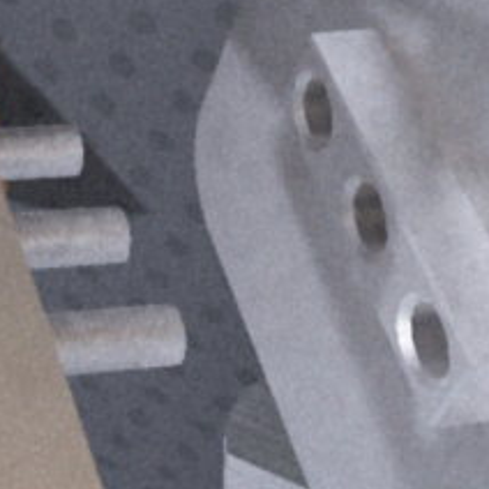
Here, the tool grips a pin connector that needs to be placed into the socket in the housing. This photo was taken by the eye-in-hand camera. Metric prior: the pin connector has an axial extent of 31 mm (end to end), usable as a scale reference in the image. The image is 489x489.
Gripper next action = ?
Tilt the pin connector's rear end 3.1 deg to the far side, pivoting on its leading end. Turn it 16.4 deg clockwise, as seen from its rear end. Shift the pin connector 1 mm toward the bottom of the picture and 1 mm to the near side. Then guide it straight in.
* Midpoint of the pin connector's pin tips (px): (119, 234)
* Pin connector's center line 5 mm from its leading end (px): (64, 238)
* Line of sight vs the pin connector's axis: 68.1 deg

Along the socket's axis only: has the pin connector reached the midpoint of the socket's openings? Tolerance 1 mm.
No
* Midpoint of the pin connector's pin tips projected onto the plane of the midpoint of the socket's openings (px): (358, 208)
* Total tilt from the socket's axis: 3.6 deg
